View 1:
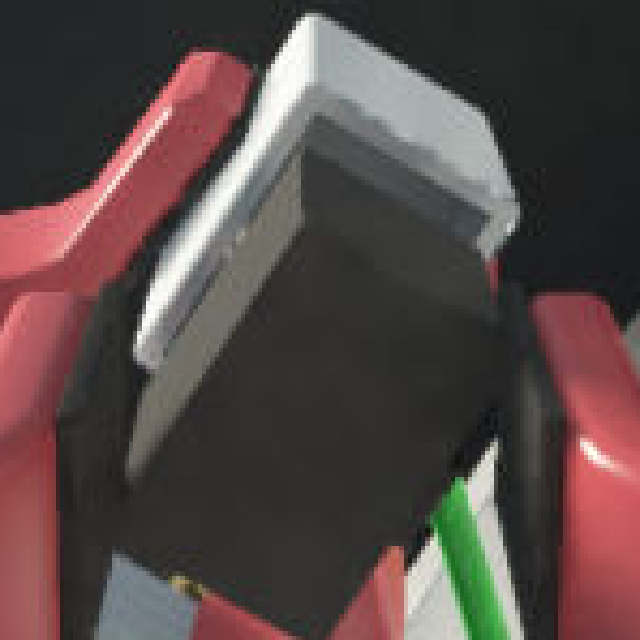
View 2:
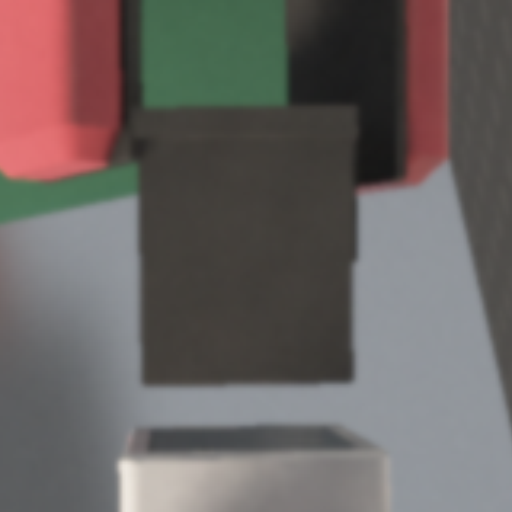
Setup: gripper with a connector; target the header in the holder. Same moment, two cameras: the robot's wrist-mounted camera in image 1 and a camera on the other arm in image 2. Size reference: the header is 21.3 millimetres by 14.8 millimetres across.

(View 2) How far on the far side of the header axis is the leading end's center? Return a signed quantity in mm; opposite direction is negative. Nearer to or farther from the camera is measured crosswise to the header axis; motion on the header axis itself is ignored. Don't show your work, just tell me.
-1.2
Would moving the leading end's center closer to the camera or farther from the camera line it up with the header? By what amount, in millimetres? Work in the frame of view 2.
farther, 1.2 mm
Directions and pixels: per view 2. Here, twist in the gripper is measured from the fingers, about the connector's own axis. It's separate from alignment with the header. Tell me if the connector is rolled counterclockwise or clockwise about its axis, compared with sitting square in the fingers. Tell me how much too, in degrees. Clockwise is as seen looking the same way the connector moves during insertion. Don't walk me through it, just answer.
clockwise, 31.3°
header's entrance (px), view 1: (326, 285)
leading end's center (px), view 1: (311, 319)
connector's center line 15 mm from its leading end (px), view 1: (311, 415)
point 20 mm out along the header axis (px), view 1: (328, 406)
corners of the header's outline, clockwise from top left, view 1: (316, 110), (493, 216), (335, 452), (161, 353)
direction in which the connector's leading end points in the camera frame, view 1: [-0.01, -0.19, 0.98]
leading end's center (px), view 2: (239, 379)
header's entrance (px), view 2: (245, 437)
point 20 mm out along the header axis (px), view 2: (241, 176)
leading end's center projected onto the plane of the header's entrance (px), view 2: (240, 438)
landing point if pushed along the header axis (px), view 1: (311, 295)
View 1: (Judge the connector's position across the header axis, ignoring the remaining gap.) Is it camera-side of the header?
No.
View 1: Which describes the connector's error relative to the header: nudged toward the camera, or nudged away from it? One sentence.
It's nudged away from the camera.
